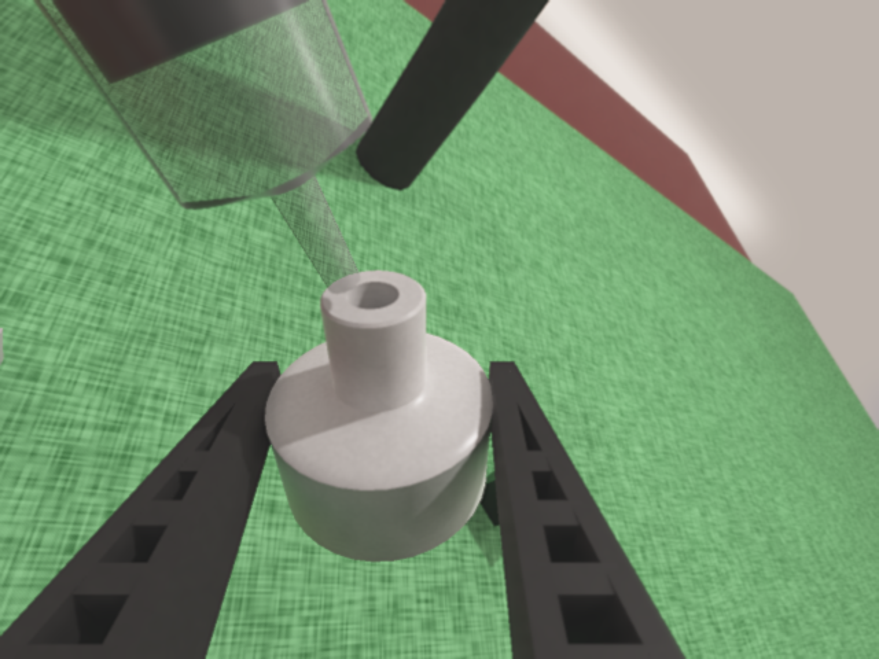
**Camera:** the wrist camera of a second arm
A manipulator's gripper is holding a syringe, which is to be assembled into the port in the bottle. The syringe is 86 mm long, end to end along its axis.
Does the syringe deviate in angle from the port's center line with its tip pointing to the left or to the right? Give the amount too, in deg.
right, 19 deg
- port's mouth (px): (373, 294)
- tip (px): (345, 283)
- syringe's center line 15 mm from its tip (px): (282, 167)
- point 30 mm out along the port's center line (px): (349, 15)
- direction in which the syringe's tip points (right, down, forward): [0.31, 0.73, 0.60]
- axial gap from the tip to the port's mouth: 2.7 mm
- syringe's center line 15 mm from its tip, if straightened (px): (329, 157)
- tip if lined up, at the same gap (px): (371, 276)
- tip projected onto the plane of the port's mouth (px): (347, 302)
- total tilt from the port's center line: 19 deg
